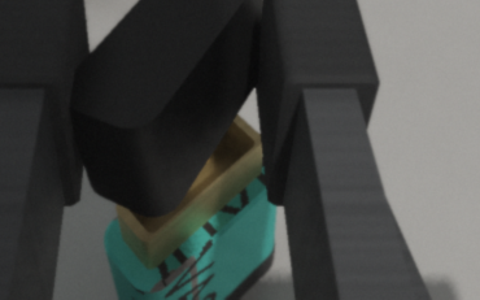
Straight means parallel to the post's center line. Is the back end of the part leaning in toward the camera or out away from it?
away

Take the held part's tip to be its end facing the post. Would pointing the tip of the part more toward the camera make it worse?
Yes

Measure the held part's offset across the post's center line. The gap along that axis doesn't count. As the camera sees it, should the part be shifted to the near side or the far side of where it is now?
the far side

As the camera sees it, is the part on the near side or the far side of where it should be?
the near side

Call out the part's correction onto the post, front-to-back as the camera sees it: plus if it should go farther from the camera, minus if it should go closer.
+5.3 mm

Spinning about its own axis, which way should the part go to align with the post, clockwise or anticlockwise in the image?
It should go clockwise.

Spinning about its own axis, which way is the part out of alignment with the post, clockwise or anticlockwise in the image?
It's out anticlockwise.

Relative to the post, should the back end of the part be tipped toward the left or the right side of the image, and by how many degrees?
Toward the right side, 4.9 degrees

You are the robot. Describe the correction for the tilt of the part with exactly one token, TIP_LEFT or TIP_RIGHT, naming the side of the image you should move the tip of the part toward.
TIP_LEFT

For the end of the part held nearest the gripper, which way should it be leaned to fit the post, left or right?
right

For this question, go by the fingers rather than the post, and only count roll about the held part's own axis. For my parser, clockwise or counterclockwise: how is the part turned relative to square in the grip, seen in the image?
clockwise
